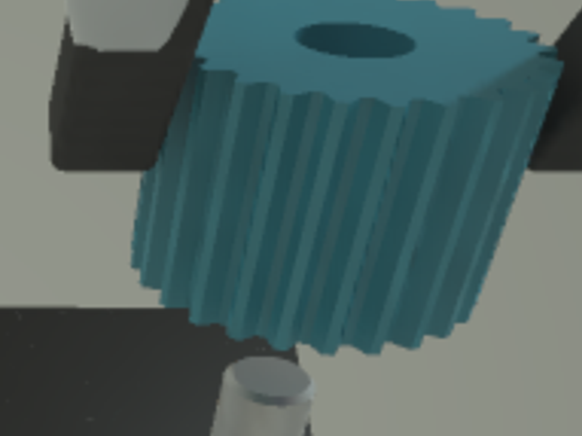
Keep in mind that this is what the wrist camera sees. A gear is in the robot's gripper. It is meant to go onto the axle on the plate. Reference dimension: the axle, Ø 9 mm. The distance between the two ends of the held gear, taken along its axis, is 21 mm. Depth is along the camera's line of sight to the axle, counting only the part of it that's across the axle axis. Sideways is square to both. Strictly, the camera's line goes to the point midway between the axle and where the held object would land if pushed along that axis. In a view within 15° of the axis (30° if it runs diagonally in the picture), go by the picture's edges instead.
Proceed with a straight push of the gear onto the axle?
Yes. It's lined up and straight, so push it straight on.
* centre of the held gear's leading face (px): [296, 269]
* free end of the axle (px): [271, 375]
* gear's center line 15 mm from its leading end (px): [335, 114]
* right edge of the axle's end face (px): [310, 383]
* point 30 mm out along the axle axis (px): [345, 80]
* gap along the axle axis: 12.0 mm
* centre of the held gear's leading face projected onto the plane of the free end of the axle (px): [270, 375]
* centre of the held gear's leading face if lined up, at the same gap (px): [297, 269]
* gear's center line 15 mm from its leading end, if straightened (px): [335, 114]
